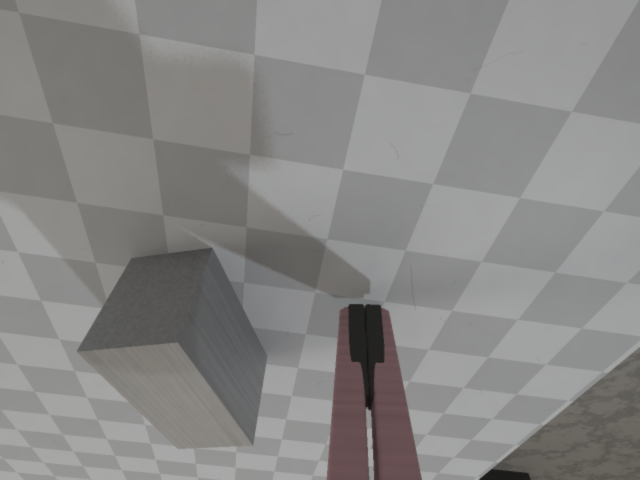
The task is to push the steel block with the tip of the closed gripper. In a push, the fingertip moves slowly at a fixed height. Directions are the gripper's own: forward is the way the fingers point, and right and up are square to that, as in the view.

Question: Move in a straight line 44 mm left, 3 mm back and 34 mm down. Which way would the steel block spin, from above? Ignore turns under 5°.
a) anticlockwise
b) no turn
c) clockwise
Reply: c
